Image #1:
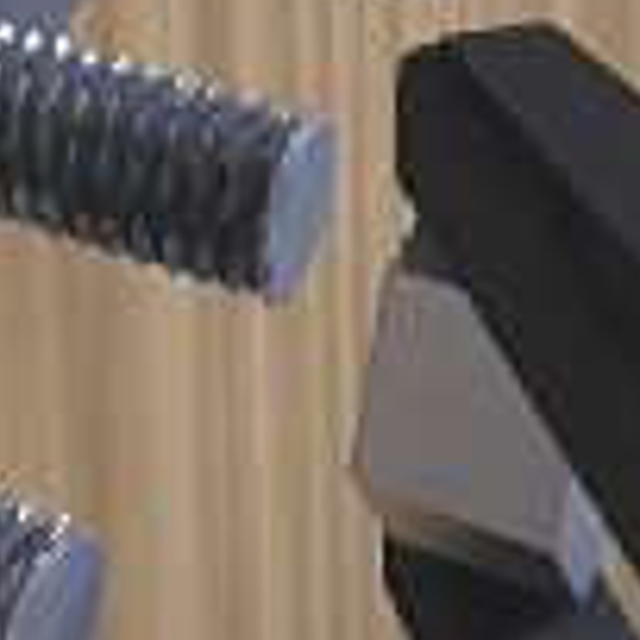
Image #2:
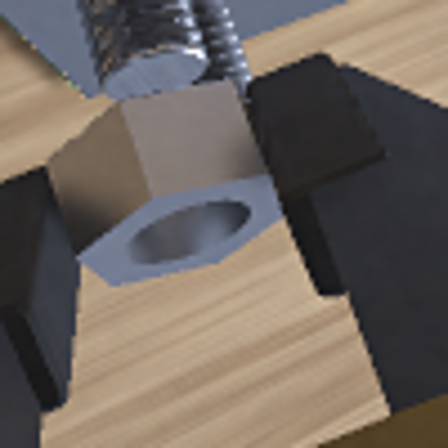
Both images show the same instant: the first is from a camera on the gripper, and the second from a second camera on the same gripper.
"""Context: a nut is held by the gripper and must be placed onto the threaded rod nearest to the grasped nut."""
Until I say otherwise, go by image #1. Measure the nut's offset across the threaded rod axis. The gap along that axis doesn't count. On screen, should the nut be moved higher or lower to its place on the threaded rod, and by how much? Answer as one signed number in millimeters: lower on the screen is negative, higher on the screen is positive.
+4.0 mm
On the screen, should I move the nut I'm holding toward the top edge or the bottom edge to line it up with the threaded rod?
top
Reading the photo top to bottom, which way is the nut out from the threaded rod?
Toward the bottom
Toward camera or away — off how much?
3.5 mm toward the camera.
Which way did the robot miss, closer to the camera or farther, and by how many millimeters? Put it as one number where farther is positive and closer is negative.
-3.5 mm
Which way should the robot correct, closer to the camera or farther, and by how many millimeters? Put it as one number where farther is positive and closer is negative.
+3.5 mm
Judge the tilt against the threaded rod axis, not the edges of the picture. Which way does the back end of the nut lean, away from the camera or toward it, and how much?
Toward the camera, 4 degrees.
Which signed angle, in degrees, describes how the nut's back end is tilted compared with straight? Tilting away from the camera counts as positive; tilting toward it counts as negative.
-4°
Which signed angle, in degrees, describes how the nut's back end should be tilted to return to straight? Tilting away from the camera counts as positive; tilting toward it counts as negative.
+4°
